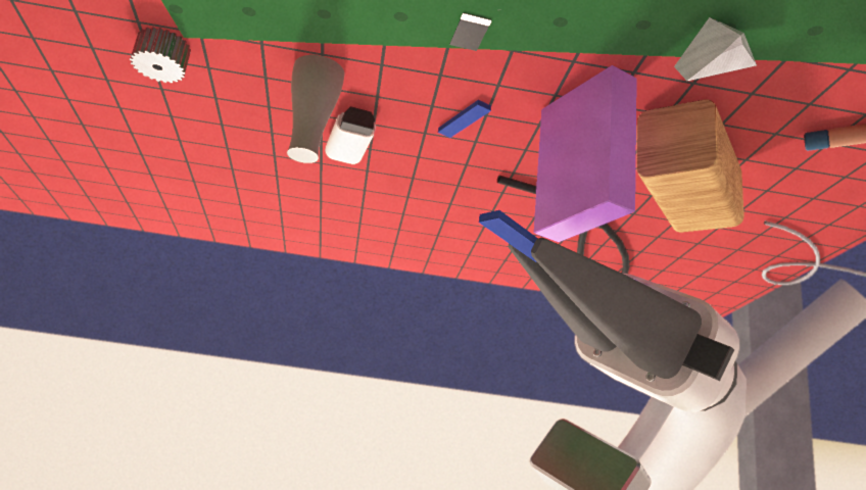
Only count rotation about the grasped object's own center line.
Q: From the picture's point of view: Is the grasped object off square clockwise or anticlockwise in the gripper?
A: Anticlockwise
